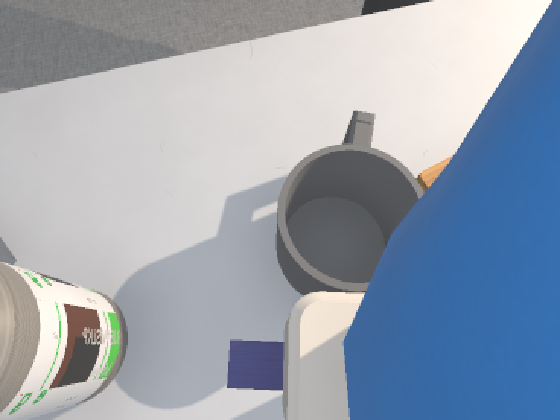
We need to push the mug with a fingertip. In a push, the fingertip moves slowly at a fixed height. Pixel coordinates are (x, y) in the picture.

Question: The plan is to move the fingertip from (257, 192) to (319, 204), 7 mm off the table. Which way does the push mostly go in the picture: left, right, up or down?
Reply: right

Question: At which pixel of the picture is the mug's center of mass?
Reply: (341, 224)

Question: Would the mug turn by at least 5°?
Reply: Yes
